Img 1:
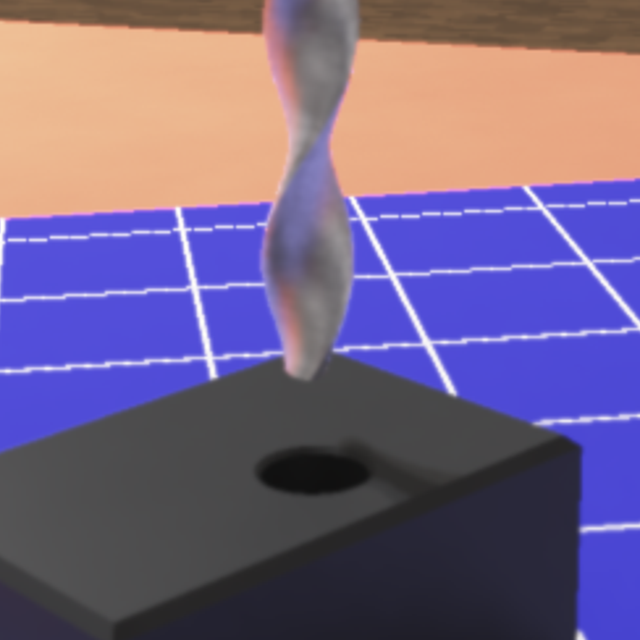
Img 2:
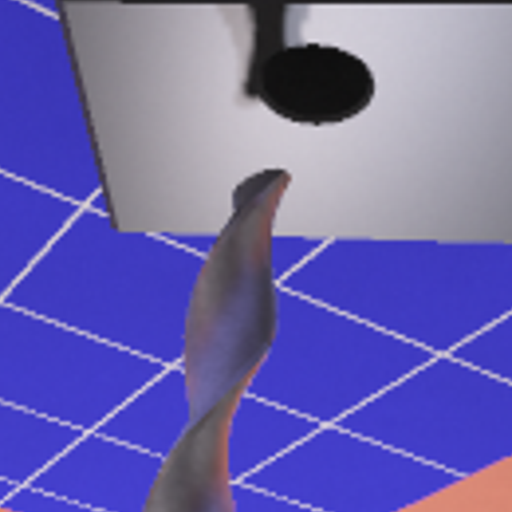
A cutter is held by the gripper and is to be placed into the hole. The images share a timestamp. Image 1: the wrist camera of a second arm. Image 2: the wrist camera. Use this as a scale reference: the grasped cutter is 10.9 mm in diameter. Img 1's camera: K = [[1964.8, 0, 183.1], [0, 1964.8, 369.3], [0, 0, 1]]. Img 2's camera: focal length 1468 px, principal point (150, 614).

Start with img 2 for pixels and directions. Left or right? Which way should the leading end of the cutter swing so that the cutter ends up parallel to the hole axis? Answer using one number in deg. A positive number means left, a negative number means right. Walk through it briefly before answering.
Leading end at (260, 188)
30 mm back along its center line: (212, 412)
If it were straight, that would be at (236, 409)
The difference has a component of 23.4 px left
At about 8.71 px/mm, that's 23.4 / 8.71 = 2.7 mm
Its rear end leans asin(2.7 / 30) = 5° that way, so its leading end points right
Final answer: 5
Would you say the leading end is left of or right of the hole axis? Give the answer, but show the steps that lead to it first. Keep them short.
Leading end at (260, 188), hole at (315, 86)
Gap along the axis ≈ 8.8 mm
Pushed straight in, it lands at (267, 128)
Its miss has a component of 43.0 px left
Scale that way ≈ 8.33 px/mm
Offset = 43.0 / 8.33 = 5.2 mm
Final answer: left
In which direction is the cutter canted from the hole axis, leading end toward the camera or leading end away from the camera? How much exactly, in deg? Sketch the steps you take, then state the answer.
Leading end at (260, 188)
30 mm back along its center line: (212, 412)
If it were straight, that would be at (236, 409)
The difference has a component of 6.7 px away from the camera
At about 4.06 px/mm, that's 6.7 / 4.06 = 1.7 mm
Its rear end leans asin(1.7 / 30) = 3° that way, so its leading end points toward the camera
Final answer: 3 deg toward
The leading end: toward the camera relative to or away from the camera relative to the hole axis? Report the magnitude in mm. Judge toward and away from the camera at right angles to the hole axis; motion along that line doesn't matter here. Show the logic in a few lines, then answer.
Img 2: leading end at (260, 188), hole at (315, 86)
Img 1: leading end at (305, 367), hole at (314, 469)
Let g be the gap along the axis, d the offset away from img 2's camera, and s the offset to the right in img 2
s ≈ -5.2 mm
In img 2 it looks 12.0 mm out along the axis: 0.77 g + 0.64 d + 0.01 s = 12.0
In img 1 it looks -0.7 mm across the axis (right is positive): -0.59 d - 0.81 s = -0.7
Solving: g = 8.7 mm, d = 8.3 mm
Final answer: 8.3 mm away
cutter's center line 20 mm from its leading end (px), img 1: (308, 200)
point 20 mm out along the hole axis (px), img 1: (310, 305)
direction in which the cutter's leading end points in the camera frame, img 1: [0.00, 0.96, 0.27]
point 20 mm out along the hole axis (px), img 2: (300, 230)
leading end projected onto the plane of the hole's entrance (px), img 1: (307, 436)
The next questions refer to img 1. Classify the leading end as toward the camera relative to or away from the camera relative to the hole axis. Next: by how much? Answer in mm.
9.8 mm away
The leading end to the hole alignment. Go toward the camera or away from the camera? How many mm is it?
9.8 mm toward
